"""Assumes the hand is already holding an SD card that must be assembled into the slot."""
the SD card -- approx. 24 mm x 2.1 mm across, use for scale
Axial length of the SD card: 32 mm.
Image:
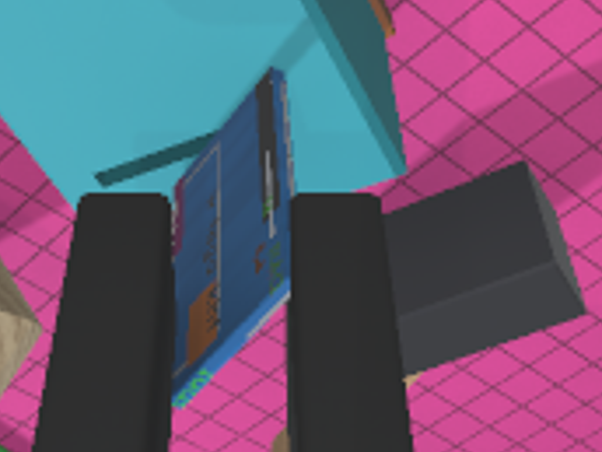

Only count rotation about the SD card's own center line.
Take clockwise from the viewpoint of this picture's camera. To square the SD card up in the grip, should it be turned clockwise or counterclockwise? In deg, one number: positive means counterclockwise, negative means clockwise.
32

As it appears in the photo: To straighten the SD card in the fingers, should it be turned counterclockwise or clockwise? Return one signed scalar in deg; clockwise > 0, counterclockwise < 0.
-32

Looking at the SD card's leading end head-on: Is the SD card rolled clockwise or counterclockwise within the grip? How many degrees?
Counterclockwise, 32 degrees

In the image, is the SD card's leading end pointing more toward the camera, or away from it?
Away
